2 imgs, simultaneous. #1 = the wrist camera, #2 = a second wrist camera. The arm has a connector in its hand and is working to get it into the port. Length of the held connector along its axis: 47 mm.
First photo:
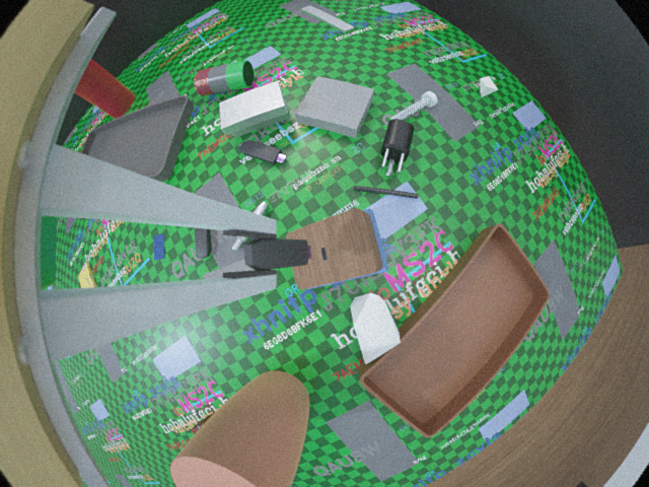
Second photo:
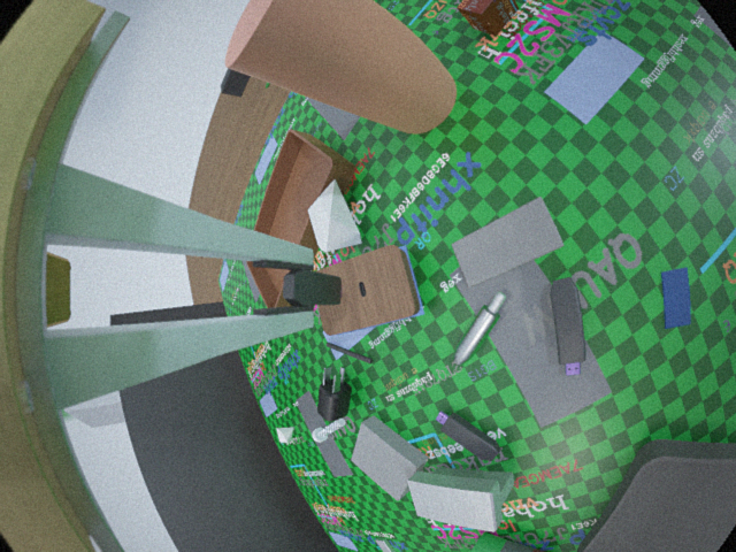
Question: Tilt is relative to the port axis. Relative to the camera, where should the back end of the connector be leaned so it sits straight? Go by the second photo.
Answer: Away from the camera

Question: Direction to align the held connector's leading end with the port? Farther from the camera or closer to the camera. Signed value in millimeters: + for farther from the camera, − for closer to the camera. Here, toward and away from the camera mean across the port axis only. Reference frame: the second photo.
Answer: -2.8

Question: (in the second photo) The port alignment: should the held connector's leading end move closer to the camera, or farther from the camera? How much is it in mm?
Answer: 2.8 mm closer

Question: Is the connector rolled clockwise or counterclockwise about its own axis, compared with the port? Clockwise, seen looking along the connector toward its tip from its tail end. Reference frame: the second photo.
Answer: clockwise

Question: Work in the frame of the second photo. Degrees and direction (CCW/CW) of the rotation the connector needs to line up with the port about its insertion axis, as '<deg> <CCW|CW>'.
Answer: 14.9 CCW
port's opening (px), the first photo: [324, 253]
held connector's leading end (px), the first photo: [309, 252]
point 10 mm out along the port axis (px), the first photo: [316, 254]
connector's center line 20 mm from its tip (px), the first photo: [287, 253]
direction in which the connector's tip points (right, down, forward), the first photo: [0.52, -0.04, 0.85]
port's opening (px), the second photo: [362, 289]
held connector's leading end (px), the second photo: [340, 291]
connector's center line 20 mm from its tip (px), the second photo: [322, 289]
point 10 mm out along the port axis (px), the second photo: [355, 288]
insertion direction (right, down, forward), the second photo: [0.38, 0.02, 0.93]
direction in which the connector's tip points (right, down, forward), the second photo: [0.32, 0.04, 0.95]
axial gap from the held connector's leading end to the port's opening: 23.9 mm
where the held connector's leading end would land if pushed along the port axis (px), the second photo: [358, 291]
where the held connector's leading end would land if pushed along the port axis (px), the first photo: [327, 251]
